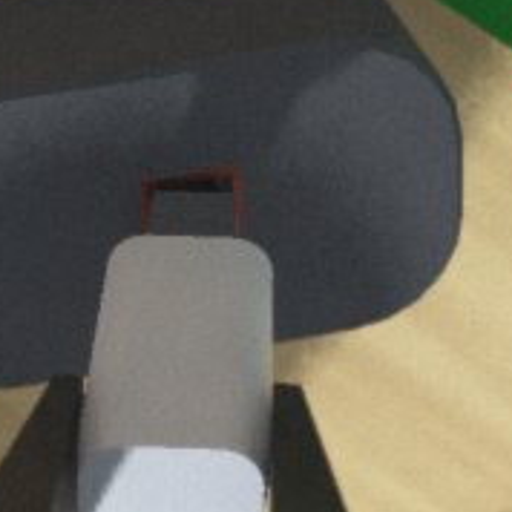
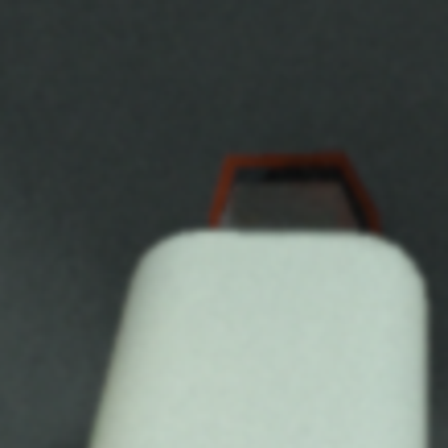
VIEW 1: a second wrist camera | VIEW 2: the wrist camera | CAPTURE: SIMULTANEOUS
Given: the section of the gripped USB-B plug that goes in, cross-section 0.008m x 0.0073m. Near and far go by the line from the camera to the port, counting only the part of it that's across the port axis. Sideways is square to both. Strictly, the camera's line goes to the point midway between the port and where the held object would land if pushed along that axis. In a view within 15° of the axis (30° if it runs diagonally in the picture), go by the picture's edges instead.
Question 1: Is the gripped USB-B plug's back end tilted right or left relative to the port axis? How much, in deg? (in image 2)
right, 9°
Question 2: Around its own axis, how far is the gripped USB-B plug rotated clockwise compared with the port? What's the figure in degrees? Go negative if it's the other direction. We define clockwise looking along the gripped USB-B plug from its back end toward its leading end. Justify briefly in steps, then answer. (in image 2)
Across its leading end, its midline runs from [215, 244] to [361, 246]
Matched to the port, that would run from [216, 252] to [360, 238]
So it's rolled about 7° clockwise
=> 7
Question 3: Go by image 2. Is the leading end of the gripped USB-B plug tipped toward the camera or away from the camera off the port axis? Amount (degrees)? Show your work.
Leading end at [288, 245]
20 mm back along its center line: [270, 397]
If it were straight, that would be at [193, 403]
The difference has a component of 41.0 px toward the camera
At about 18.13 px/mm, that's 41.0 / 18.13 = 2.3 mm
Its back end leans asin(2.3 / 20) = 7° that way, so its leading end points away from the camera
=> away, 7°
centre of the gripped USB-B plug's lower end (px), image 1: [195, 225]
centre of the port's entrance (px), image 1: [193, 217]
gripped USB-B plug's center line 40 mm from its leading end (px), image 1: [173, 470]
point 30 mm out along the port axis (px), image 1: [245, 377]
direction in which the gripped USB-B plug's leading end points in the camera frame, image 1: [0.01, -0.59, 0.81]
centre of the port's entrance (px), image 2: [295, 230]
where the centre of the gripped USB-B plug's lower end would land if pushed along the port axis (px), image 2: [296, 232]
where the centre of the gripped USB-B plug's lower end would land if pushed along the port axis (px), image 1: [192, 216]
